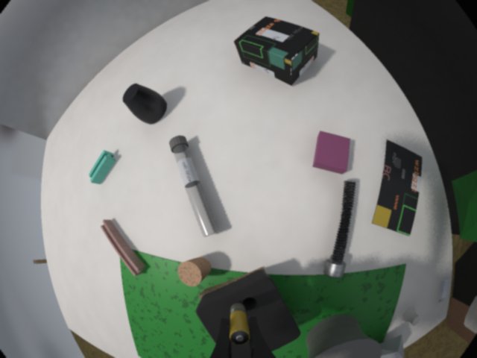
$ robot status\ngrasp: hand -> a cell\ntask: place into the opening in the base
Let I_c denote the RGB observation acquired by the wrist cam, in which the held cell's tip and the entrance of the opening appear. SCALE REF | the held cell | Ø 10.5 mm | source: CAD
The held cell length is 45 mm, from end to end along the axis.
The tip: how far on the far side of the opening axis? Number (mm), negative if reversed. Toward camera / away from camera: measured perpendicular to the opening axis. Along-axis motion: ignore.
1.6

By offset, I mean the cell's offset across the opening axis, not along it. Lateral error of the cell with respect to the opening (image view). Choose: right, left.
Left
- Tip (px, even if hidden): (237, 309)
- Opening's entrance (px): (249, 303)
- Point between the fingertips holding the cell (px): (238, 320)
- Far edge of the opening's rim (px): (250, 310)
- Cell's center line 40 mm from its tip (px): (239, 334)
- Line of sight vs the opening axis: 22°
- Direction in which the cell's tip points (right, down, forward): [0.00, 0.32, 0.95]
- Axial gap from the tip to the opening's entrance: 2.6 mm
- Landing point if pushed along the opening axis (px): (237, 307)
